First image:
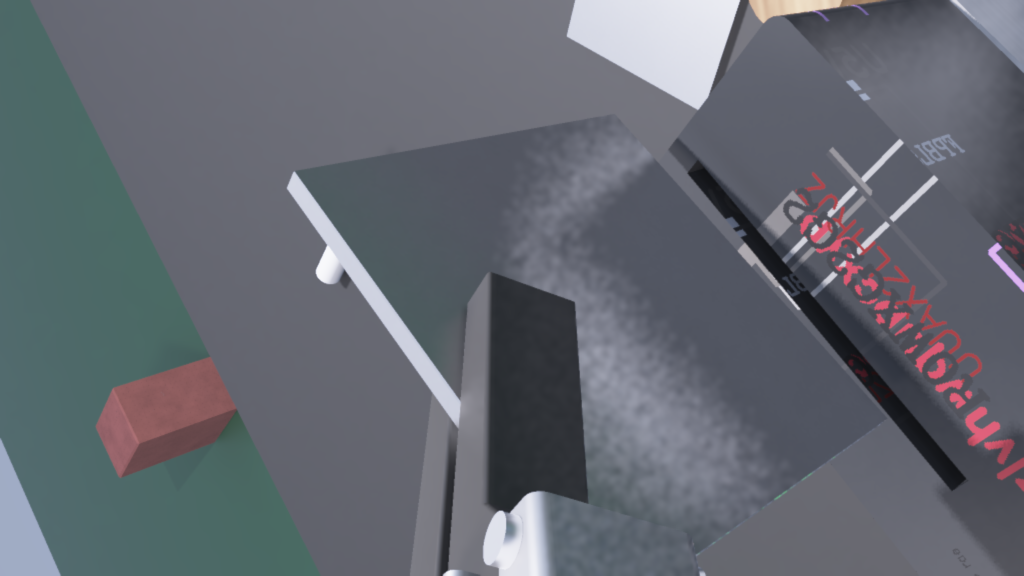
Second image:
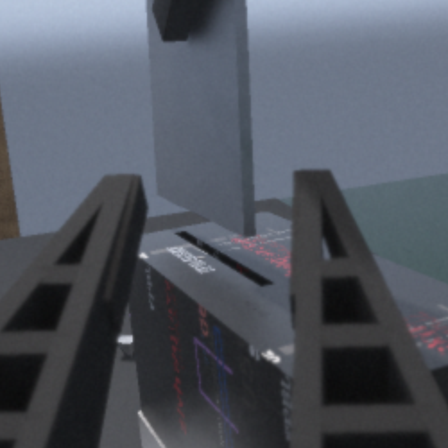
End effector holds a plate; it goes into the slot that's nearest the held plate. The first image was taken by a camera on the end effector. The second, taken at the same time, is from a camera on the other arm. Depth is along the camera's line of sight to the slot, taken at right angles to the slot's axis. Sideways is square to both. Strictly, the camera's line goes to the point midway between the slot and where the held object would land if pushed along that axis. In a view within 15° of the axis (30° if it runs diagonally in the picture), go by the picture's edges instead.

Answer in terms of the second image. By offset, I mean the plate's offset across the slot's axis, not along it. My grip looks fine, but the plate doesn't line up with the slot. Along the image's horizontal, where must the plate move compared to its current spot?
To the right of it.
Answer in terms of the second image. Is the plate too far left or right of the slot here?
left
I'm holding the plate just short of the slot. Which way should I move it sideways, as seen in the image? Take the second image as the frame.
Right.
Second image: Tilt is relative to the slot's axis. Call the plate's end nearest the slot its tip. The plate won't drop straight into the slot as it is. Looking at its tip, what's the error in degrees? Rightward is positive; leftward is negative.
-3.3°
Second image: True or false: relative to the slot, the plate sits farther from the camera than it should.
True
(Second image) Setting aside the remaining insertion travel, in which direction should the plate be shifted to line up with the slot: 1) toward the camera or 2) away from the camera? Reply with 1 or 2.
1
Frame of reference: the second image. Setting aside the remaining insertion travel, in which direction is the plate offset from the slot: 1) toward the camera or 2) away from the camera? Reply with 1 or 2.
2
